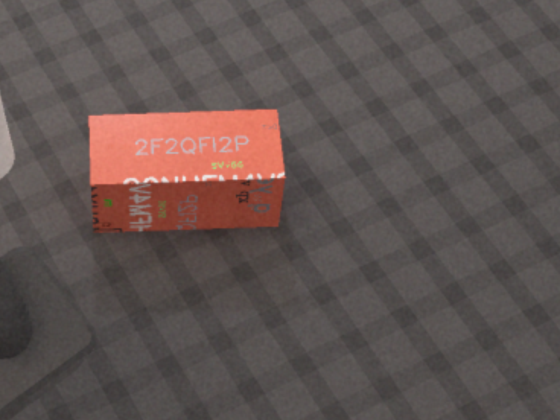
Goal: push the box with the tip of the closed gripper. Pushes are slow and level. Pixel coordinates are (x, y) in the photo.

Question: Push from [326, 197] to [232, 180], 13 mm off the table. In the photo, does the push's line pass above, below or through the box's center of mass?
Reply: Through it

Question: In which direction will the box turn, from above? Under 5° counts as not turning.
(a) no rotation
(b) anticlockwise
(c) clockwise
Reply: a
